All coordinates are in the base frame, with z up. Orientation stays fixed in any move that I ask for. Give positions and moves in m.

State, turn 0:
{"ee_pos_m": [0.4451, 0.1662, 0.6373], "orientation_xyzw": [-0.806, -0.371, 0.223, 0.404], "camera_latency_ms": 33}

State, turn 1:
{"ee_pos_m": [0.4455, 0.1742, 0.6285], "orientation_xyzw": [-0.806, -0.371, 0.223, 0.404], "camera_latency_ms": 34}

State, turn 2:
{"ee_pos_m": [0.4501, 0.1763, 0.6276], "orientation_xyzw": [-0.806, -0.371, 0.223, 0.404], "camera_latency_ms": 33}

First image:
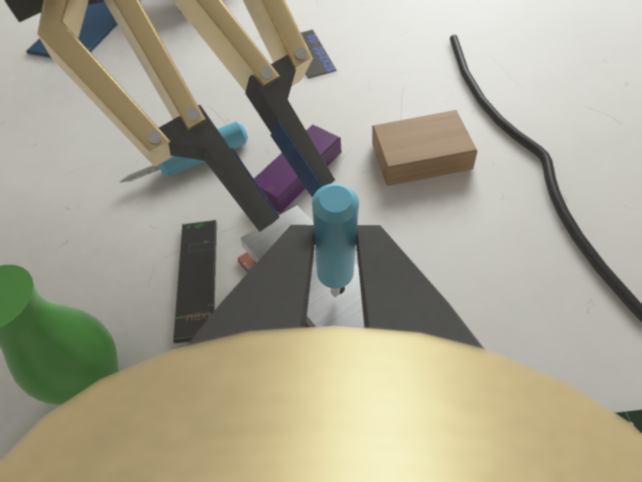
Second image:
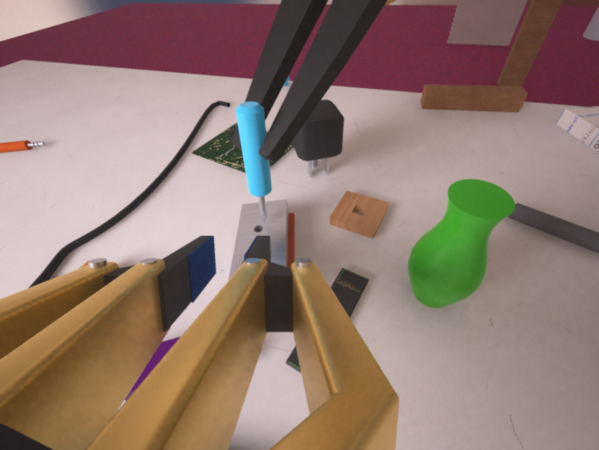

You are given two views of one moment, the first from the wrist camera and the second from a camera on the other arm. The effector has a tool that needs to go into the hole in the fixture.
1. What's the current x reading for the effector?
0.4501
